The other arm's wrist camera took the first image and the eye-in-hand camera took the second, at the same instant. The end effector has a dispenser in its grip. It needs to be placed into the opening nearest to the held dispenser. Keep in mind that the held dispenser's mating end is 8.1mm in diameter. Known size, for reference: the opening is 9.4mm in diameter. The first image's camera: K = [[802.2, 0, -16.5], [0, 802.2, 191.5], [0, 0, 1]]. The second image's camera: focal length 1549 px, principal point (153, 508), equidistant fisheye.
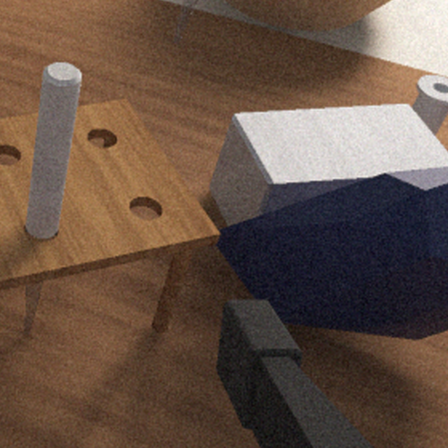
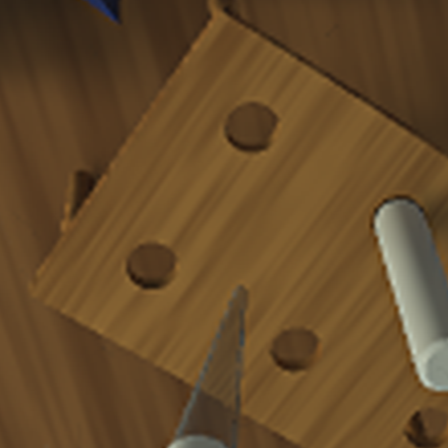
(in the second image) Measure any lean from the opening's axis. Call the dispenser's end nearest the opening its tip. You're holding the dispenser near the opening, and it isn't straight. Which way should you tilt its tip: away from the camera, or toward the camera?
toward
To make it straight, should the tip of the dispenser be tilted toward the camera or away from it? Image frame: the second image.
The tip should be tilted 3.0° toward the camera.
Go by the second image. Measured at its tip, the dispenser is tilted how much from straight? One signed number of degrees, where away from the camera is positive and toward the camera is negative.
+3.0°
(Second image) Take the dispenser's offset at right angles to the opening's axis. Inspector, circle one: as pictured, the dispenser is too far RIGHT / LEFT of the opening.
Left
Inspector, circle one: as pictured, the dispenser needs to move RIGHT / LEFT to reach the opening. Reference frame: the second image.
Right
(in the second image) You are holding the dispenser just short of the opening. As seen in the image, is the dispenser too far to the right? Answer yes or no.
No
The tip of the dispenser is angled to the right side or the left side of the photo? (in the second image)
It is angled to the right side.
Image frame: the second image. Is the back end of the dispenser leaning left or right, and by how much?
Left, 8.0°
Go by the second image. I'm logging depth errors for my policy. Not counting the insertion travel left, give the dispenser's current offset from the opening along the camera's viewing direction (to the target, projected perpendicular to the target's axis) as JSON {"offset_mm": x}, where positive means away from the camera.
{"offset_mm": 4.3}
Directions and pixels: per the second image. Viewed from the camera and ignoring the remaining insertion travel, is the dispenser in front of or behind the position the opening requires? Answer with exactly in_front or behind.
behind
